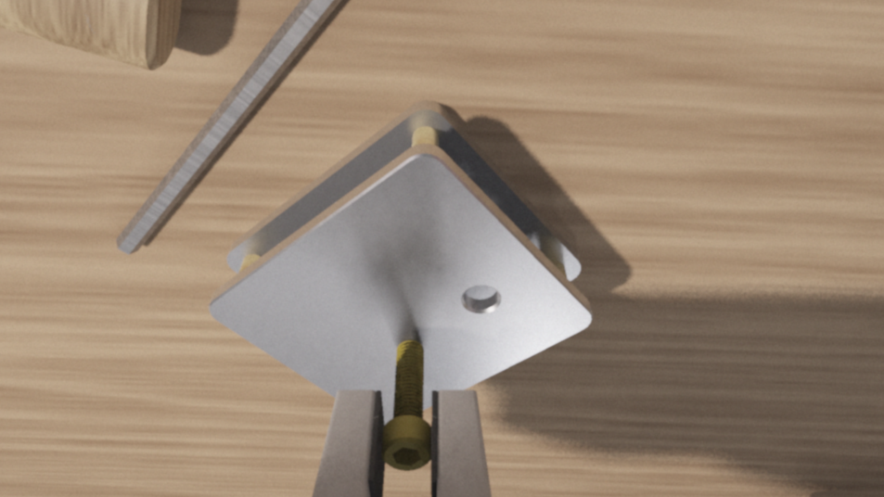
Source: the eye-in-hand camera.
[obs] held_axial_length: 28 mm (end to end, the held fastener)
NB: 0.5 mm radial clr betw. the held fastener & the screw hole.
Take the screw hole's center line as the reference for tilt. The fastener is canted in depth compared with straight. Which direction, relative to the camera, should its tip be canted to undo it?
Toward the camera

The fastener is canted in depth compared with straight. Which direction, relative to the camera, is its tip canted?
Away from the camera

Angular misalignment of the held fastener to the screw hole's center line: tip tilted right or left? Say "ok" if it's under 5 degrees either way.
ok

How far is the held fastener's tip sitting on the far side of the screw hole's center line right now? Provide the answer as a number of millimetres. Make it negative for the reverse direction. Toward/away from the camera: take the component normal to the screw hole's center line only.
15

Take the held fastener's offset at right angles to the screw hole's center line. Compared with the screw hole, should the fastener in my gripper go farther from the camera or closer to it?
It should go closer to the camera.
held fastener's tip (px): [410, 349]
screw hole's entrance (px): [481, 299]
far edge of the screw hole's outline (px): [480, 311]
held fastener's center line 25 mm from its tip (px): [407, 444]
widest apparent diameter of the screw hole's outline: 35 px
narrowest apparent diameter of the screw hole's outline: 24 px
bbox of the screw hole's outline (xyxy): [463, 287, 498, 311]
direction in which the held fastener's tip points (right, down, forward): [-0.01, -0.56, 0.83]

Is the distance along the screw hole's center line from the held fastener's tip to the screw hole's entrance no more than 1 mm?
yes
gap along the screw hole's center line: 0 mm
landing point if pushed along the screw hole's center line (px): [410, 348]
